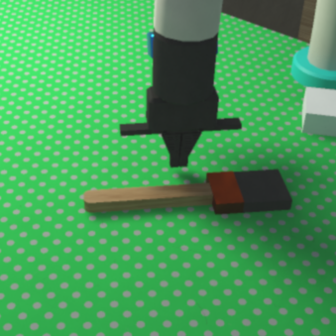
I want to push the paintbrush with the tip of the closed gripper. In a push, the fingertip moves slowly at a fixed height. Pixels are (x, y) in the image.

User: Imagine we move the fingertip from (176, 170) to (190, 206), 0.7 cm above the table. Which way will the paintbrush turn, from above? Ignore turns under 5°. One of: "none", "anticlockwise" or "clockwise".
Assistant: anticlockwise
